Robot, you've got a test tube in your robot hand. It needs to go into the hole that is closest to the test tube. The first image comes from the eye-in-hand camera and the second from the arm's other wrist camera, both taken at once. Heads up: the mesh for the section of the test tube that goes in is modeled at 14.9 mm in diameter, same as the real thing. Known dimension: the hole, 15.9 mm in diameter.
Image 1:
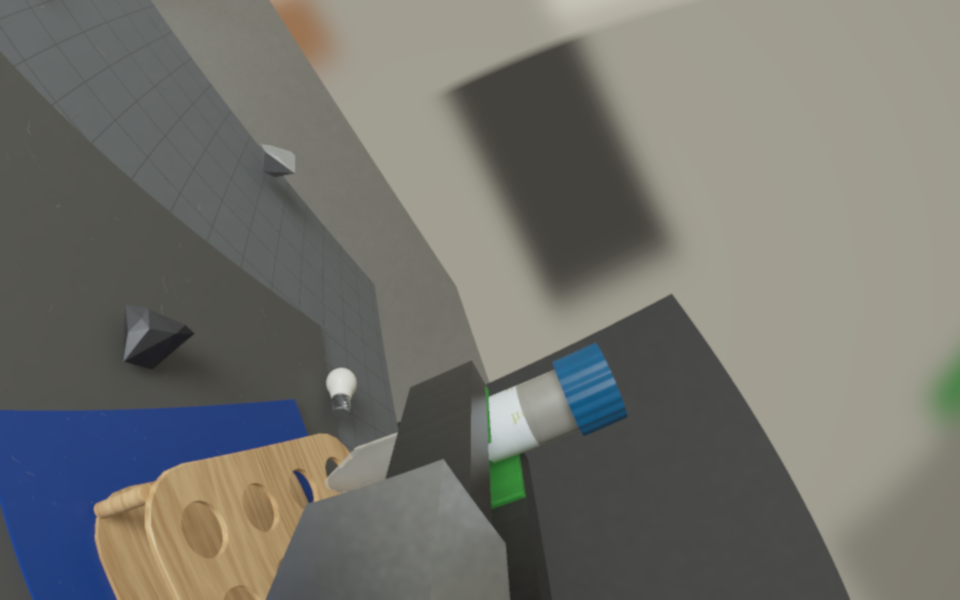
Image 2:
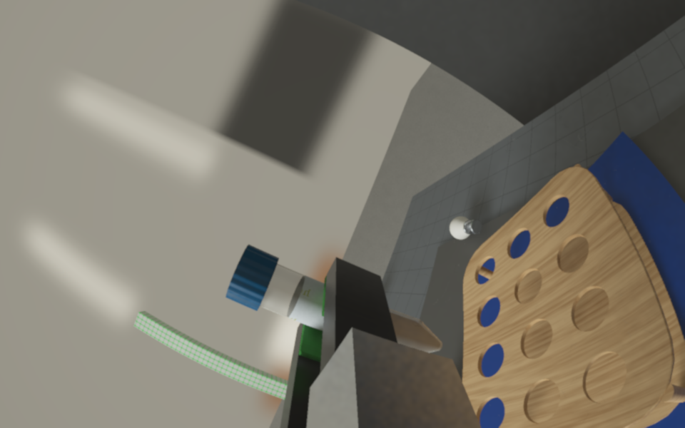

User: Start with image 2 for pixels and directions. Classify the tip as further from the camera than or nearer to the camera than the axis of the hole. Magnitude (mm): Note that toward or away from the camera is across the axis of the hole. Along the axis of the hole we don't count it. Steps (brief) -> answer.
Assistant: Image 2: tip at (439, 346), hole at (490, 359)
Image 1: tip at (329, 484), hole at (261, 507)
Let g be the gap along the axis, d the offset away from image 2's camera, and s the offset downward in image 2
s ≈ 0.7 mm
In image 2 it looks 20.8 mm out along the axis: 0.72 g + 0.69 d = 20.8
In image 1 it looks -0.3 mm across the axis (down is positive): -0.9 d - 0.43 s = -0.3
Solving: g = 28.9 mm, d = 0.0 mm
Final answer: 0.0 mm
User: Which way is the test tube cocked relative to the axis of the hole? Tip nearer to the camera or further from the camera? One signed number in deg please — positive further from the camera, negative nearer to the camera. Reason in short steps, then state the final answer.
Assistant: If it were straight, the test tube would be seen about 56° from end-on
It's seen about 53° from end-on
Its tail end leans 56 - 53 = 3° nearer to the camera, so its tip points further from the camera
Final answer: 3
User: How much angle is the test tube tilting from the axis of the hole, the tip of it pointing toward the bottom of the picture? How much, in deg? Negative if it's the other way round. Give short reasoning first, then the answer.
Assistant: Tip at (439, 346)
50 mm back along its center line: (318, 305)
If it were straight, that would be at (319, 301)
The difference has a component of 3.9 px toward the bottom of the picture
At about 2.98 px/mm, that's 3.9 / 2.98 = 1.3 mm
Its tail end leans asin(1.3 / 50) = 1° that way, so its tip points toward the top of the picture
Final answer: -1
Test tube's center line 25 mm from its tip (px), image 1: (405, 461)
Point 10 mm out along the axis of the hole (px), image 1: (283, 500)
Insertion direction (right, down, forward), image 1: [-0.90, 0.43, 0.09]
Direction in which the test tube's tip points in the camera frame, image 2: [0.89, 0.41, 0.17]
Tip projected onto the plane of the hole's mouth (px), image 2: (489, 361)
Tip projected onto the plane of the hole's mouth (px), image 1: (259, 507)
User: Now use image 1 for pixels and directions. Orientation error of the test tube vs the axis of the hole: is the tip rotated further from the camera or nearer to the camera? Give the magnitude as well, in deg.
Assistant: 3 degrees further
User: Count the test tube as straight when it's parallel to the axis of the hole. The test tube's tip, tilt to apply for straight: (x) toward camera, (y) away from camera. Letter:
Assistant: x
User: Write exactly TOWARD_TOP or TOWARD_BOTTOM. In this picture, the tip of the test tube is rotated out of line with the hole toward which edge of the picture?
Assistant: TOWARD_TOP
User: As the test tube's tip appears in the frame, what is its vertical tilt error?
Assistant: Tip tilted up
